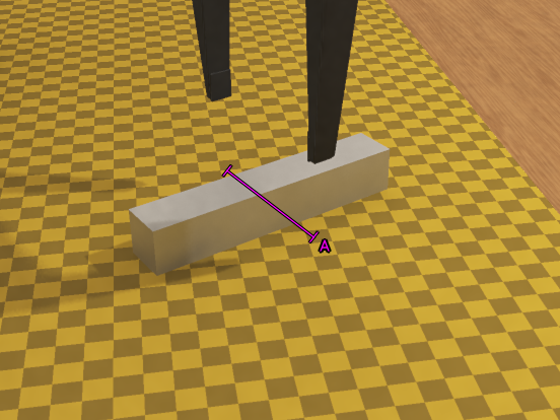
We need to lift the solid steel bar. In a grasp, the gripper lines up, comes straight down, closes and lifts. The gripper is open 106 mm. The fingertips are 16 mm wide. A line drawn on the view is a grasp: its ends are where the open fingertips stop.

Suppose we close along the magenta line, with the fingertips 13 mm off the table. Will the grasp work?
Yes
